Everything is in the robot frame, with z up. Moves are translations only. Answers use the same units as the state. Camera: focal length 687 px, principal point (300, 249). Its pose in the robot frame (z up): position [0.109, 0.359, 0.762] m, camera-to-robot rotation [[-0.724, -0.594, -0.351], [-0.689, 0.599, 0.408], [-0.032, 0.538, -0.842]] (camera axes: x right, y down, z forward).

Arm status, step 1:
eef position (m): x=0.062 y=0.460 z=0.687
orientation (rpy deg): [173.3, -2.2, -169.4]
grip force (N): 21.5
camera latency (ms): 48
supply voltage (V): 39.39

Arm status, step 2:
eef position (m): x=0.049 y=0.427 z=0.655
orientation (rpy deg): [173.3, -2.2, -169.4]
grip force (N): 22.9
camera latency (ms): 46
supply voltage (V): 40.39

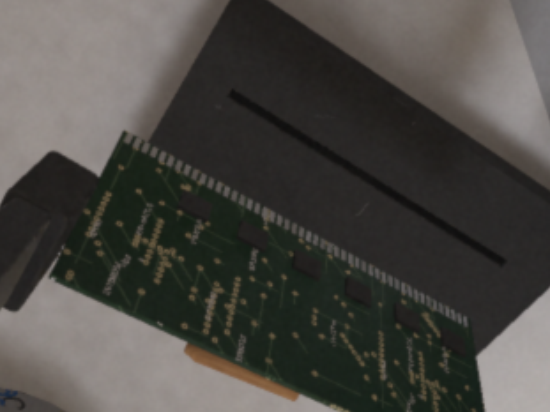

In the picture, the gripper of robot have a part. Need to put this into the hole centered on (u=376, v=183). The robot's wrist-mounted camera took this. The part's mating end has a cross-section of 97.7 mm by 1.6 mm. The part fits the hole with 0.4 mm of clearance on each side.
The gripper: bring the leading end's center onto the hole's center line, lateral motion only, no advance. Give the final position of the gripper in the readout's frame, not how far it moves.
x=0.031 y=0.419 z=0.655
